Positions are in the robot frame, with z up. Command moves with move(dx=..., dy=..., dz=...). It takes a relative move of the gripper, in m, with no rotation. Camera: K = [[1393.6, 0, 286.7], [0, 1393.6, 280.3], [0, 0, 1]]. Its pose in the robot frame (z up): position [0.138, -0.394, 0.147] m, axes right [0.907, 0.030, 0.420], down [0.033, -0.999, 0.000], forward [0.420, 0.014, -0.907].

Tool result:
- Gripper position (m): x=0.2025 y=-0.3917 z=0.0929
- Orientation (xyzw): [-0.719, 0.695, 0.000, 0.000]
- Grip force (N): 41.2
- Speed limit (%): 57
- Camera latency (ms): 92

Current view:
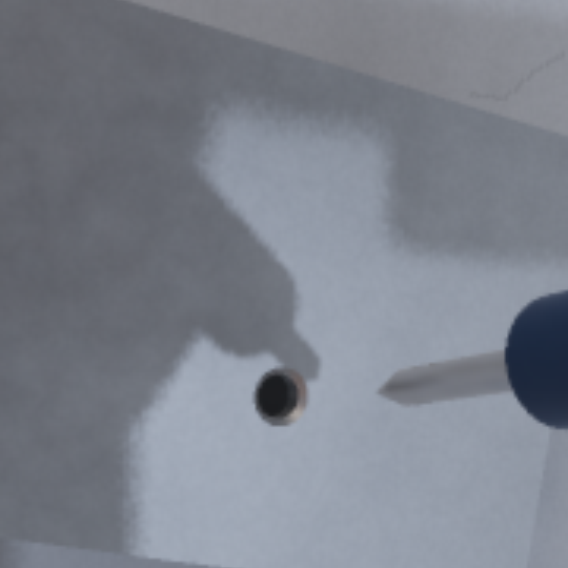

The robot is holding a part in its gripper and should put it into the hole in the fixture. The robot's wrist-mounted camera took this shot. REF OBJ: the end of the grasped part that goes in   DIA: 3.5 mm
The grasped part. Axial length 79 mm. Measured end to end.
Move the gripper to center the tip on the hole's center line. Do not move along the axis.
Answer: move(dx=-0.0060, dy=-0.0011, dz=0.0000)

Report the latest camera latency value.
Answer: 92 ms
